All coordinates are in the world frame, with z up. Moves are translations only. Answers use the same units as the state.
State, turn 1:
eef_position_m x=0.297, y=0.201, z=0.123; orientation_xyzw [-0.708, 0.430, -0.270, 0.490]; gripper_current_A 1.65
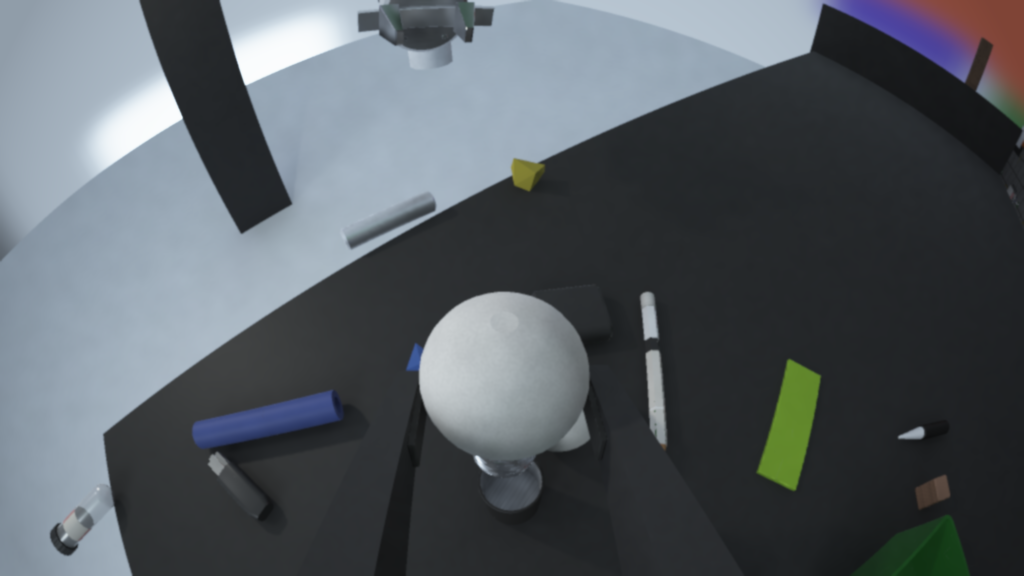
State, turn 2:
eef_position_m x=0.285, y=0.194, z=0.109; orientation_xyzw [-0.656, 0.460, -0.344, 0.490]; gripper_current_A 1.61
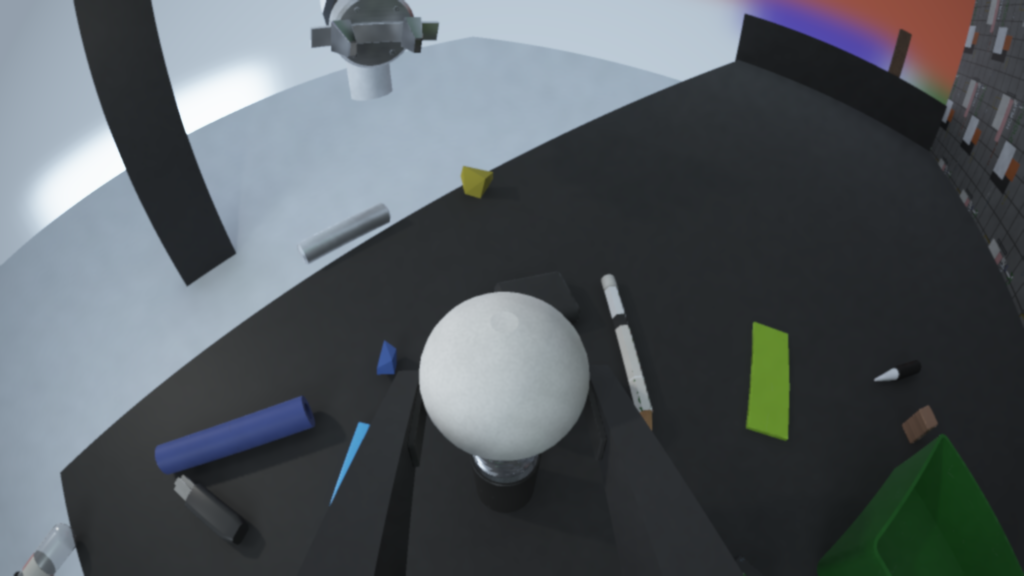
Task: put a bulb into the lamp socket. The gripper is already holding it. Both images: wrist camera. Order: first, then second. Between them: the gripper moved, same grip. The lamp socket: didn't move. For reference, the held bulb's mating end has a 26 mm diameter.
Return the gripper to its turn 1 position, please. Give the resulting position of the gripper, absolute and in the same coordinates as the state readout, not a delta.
x=0.297, y=0.201, z=0.123

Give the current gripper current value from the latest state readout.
1.61 A
